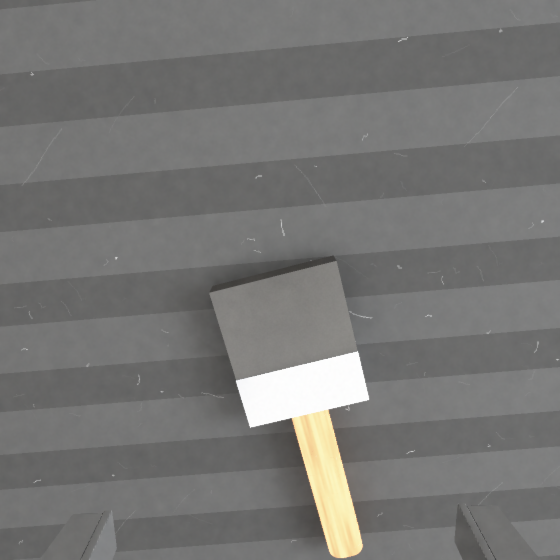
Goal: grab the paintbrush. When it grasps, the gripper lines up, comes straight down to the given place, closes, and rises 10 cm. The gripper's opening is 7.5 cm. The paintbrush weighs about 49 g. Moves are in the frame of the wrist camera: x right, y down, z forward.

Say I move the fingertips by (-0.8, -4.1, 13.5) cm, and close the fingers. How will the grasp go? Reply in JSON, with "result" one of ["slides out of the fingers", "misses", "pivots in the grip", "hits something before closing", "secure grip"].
{"result": "hits something before closing"}

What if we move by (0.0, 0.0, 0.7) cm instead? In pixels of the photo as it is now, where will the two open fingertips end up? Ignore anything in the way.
(125, 512) and (443, 506)
